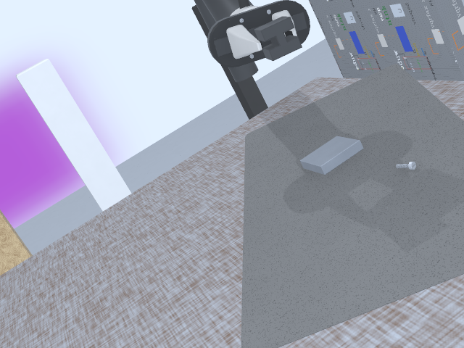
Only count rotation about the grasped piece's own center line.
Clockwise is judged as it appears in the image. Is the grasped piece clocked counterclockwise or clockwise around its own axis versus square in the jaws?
Counterclockwise
